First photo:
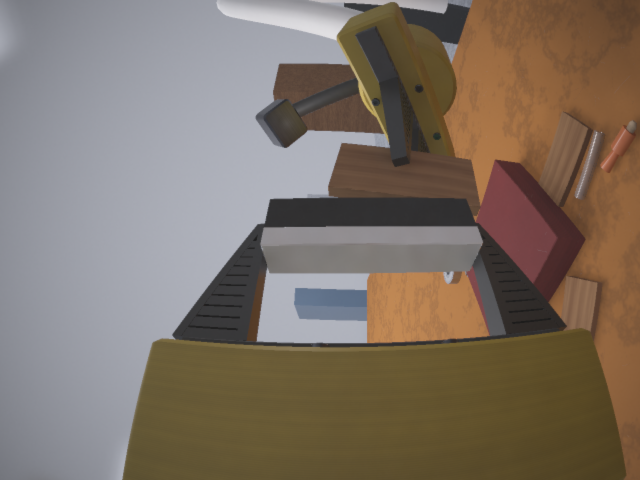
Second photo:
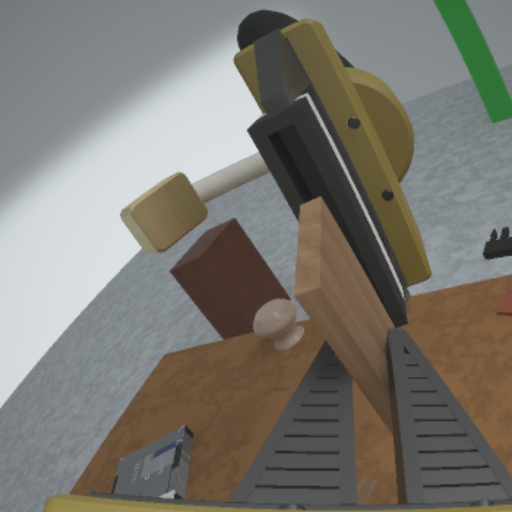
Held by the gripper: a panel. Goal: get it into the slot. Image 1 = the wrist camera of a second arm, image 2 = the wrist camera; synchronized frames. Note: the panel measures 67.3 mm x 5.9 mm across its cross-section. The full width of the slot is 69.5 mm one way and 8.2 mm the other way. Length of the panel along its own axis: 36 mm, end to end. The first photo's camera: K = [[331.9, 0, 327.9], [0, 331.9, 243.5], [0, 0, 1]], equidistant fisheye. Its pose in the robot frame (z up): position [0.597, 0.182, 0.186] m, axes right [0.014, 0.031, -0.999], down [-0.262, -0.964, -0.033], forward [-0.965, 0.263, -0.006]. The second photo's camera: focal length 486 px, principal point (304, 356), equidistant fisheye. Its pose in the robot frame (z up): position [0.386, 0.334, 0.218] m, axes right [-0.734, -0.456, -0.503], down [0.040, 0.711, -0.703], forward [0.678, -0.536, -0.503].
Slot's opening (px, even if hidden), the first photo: (369, 213)
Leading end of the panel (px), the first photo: (404, 200)
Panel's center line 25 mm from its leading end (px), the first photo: (406, 166)
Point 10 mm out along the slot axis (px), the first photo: (367, 197)
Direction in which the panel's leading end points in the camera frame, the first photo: [-0.20, 0.76, -0.62]
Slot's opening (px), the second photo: (335, 233)
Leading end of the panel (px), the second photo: (363, 290)
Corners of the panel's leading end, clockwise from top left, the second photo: (300, 205), (321, 195), (410, 356), (394, 361)
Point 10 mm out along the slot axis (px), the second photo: (334, 247)
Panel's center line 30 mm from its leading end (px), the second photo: (370, 368)
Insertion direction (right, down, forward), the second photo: [0.09, -0.62, 0.78]
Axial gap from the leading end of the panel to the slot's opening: 9.9 mm
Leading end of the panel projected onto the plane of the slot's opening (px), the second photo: (363, 274)
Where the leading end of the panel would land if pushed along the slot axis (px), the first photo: (408, 216)
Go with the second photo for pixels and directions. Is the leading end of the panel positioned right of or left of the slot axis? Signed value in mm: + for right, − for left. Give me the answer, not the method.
8.6
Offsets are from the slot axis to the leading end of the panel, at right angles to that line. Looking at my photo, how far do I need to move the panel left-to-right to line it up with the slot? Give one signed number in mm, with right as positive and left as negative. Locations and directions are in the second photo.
-8.6 mm
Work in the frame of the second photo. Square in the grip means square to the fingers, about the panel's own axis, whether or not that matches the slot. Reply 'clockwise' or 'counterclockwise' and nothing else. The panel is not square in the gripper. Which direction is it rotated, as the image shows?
counterclockwise
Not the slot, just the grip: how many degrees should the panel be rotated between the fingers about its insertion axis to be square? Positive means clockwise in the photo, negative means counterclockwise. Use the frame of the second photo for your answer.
27°
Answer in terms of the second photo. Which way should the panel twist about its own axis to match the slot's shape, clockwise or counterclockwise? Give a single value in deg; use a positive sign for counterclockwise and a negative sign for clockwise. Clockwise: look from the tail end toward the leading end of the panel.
0
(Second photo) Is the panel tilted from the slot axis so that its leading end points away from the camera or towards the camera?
Towards
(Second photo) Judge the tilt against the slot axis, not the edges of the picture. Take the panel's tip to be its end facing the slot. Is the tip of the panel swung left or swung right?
It's swung left.
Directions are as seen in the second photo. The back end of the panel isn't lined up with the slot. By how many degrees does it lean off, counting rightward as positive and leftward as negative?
+3°
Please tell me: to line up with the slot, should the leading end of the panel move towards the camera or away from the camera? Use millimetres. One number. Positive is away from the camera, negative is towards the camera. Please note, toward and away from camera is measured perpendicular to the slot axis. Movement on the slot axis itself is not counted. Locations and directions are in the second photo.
-13.7
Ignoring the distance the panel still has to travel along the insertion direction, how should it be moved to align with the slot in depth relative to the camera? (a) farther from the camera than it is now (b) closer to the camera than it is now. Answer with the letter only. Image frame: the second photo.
b
